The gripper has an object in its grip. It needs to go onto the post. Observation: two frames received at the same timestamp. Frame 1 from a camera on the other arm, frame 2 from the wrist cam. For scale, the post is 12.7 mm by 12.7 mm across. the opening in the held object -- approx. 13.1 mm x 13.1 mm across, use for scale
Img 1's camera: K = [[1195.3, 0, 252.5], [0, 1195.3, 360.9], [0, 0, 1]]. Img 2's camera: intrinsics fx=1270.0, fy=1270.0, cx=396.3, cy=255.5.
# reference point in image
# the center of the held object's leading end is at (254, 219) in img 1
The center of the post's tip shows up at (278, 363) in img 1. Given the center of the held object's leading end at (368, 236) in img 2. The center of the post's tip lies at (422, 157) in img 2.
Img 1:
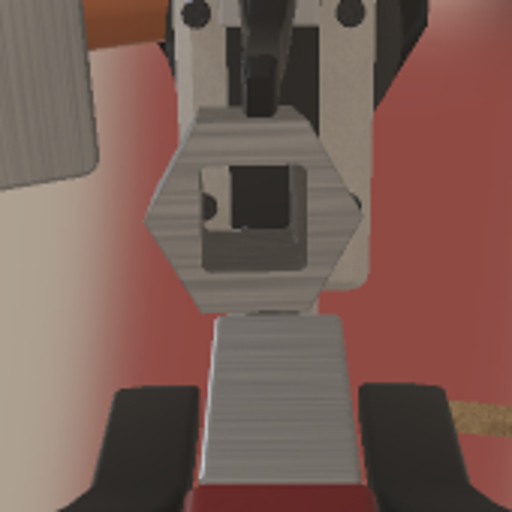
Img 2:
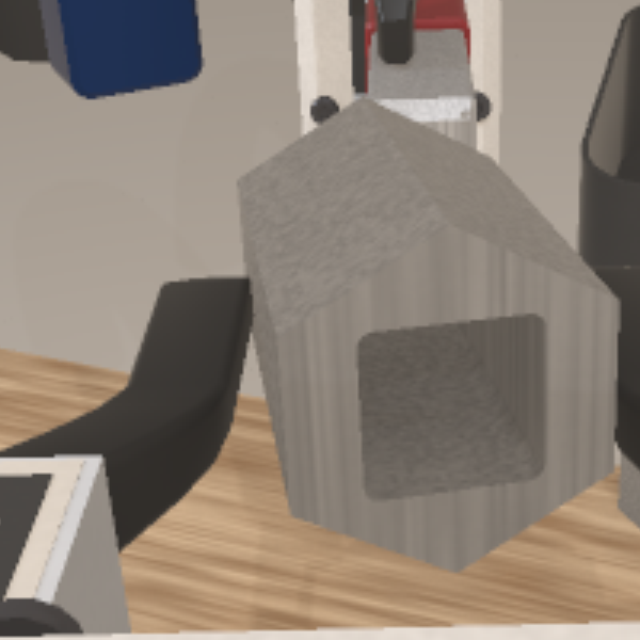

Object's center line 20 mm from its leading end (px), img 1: (249, 198)
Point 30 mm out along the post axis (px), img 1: (277, 257)
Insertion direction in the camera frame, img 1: [-0.01, 0.44, -0.90]
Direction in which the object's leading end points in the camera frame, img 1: [0.03, 0.26, -0.96]
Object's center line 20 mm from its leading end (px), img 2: (411, 323)
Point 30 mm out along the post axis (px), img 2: (429, 269)
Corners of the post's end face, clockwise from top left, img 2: (375, 115), (468, 112), (468, 198), (378, 200)
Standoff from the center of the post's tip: 28 mm
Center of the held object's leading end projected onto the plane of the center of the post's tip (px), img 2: (373, 135)
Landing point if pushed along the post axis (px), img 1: (250, 314)
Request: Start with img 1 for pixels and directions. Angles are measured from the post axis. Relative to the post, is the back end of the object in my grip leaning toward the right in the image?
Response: No
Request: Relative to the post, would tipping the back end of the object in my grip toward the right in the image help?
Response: Yes
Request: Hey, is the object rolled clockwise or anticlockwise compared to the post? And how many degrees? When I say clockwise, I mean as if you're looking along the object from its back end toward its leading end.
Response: 0°
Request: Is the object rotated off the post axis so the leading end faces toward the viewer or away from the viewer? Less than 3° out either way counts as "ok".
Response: Toward
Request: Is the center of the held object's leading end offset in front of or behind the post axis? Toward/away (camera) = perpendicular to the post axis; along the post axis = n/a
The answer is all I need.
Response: In front
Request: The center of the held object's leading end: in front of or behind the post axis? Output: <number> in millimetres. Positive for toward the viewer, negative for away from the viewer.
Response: 6
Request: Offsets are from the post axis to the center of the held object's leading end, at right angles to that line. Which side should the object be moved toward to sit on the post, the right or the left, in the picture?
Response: right
